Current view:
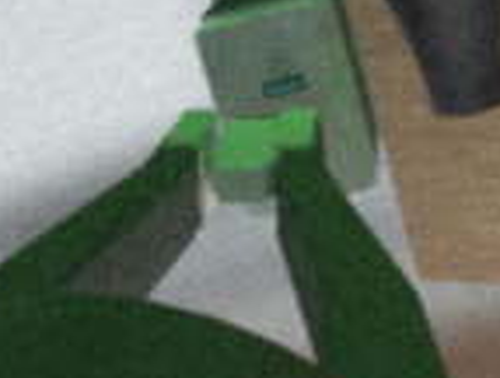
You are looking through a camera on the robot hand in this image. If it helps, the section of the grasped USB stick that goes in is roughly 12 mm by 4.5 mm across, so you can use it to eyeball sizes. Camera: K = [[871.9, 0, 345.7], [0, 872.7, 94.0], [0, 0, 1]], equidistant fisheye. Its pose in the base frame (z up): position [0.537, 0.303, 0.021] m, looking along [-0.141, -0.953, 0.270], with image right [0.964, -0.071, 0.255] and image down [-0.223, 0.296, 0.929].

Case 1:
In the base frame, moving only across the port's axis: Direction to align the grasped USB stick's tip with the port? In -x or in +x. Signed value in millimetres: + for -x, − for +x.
-4.2
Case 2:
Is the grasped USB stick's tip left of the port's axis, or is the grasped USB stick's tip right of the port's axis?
left
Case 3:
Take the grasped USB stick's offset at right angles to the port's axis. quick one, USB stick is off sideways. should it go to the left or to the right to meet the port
to the right
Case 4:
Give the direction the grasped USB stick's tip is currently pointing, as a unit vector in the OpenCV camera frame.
[0.00, -0.28, 0.96]
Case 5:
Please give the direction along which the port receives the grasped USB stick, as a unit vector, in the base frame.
[-0.07, -1.00, 0.00]
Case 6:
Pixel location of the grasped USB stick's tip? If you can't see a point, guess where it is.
(259, 123)
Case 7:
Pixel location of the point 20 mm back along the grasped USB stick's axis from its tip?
(250, 151)
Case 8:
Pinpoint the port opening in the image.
(284, 85)
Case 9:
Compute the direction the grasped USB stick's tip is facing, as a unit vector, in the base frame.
[-0.07, -1.00, 0.00]
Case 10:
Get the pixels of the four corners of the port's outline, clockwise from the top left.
(260, 83), (303, 72), (308, 88), (265, 99)
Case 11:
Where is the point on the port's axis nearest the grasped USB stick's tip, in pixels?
(275, 119)
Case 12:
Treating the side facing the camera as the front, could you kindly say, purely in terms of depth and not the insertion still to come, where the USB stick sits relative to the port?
Behind it
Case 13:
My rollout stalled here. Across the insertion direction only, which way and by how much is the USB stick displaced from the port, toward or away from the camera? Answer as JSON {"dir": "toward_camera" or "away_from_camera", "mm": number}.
{"dir": "away_from_camera", "mm": 2.1}
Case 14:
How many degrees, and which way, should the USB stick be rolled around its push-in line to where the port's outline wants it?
15° counterclockwise.
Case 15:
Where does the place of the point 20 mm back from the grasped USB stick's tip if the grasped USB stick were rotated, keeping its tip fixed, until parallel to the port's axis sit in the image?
(250, 151)
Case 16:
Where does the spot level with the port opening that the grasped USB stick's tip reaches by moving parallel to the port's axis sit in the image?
(269, 89)
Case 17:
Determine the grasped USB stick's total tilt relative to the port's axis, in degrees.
0 degrees
